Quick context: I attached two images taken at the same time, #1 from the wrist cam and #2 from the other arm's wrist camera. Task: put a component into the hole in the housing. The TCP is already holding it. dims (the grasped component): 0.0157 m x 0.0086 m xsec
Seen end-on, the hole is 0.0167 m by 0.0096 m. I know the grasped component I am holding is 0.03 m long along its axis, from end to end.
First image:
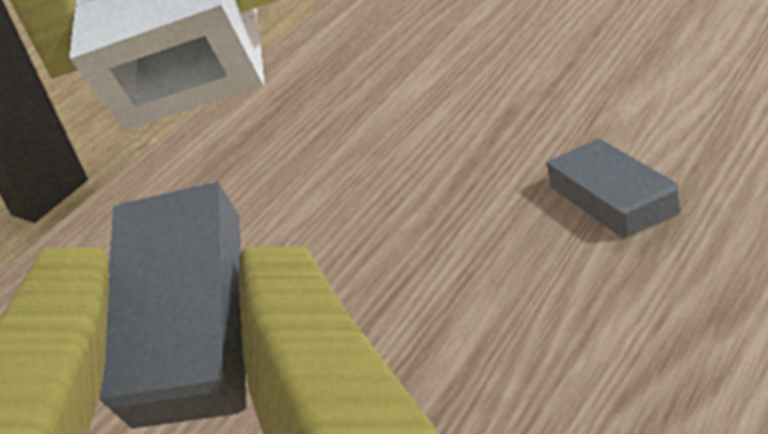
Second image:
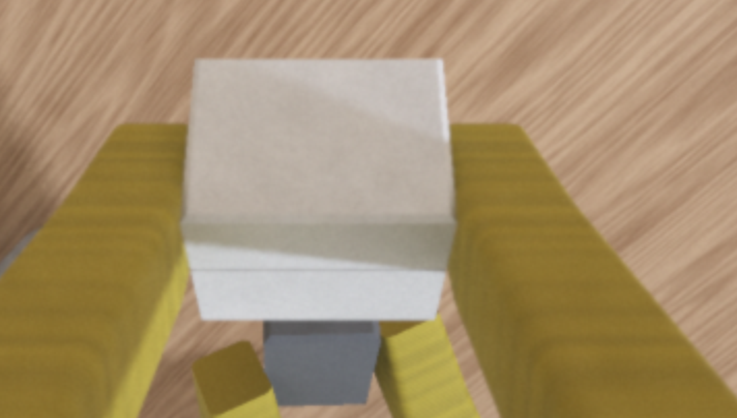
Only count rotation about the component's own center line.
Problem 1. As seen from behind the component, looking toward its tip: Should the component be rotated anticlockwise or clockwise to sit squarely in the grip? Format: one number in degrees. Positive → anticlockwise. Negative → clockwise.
-22.3
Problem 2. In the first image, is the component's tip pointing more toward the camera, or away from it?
Away
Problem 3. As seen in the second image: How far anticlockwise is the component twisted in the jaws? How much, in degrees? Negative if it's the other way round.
-22.3
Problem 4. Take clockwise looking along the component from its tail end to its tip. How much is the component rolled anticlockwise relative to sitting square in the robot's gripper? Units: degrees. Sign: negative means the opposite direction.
+22.3
